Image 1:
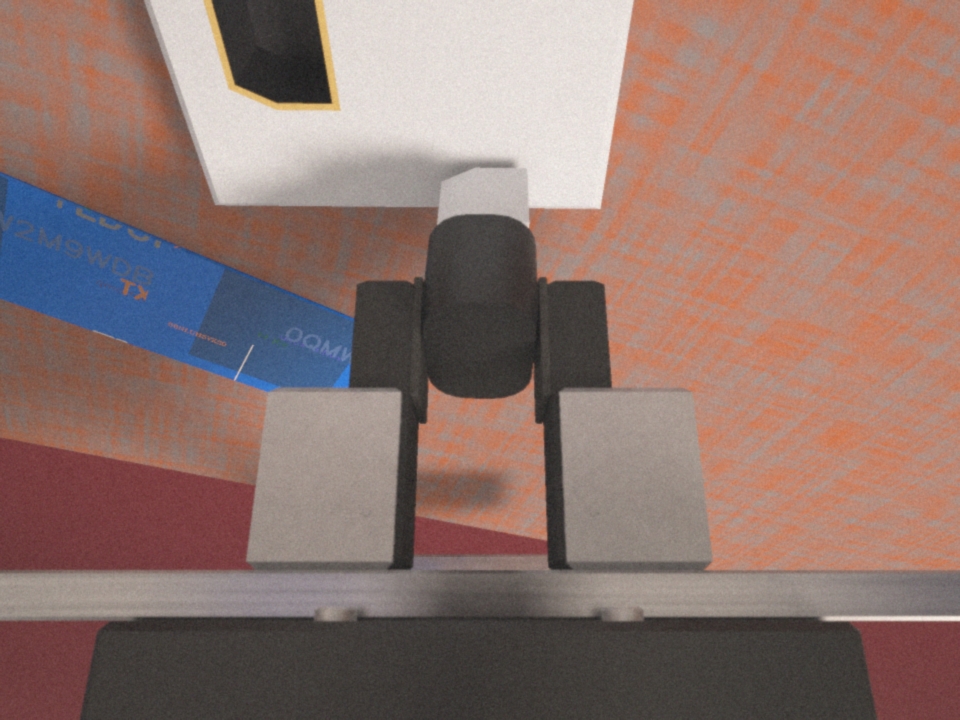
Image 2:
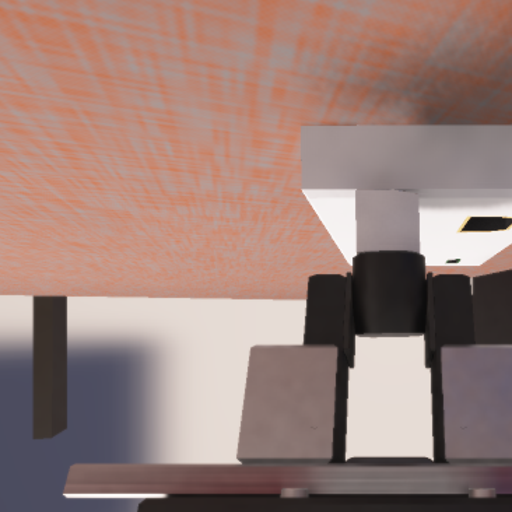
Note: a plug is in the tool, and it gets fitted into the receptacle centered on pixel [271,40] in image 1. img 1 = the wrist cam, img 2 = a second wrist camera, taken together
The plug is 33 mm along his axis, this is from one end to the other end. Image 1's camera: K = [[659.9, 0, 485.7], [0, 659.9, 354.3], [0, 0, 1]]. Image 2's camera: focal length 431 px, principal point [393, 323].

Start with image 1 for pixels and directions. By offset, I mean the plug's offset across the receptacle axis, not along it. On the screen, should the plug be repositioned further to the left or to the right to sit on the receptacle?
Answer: It should be repositioned further to the left.

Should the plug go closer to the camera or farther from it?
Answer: Closer

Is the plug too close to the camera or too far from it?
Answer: Too far

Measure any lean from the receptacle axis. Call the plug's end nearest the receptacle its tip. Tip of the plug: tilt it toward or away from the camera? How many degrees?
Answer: Away, 4°

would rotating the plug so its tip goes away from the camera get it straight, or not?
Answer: yes

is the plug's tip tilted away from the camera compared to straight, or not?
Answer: no
